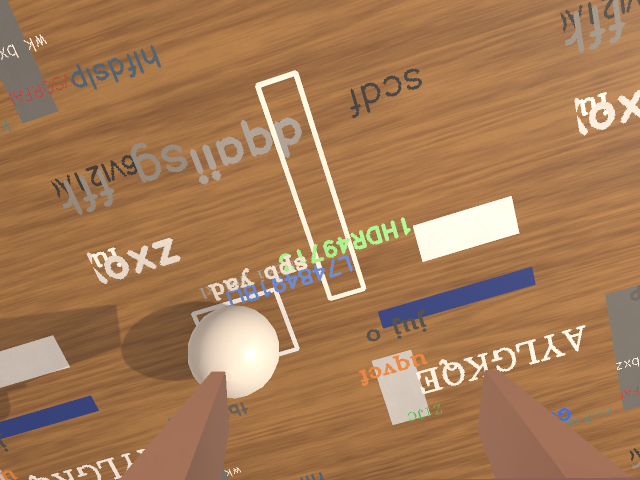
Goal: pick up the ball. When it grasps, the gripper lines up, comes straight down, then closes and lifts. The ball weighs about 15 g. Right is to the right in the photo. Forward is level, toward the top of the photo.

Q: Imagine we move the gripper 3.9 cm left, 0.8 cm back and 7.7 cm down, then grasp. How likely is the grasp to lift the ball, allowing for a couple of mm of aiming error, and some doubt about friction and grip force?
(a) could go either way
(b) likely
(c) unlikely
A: c

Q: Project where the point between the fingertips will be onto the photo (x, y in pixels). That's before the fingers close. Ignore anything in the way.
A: (235, 297)
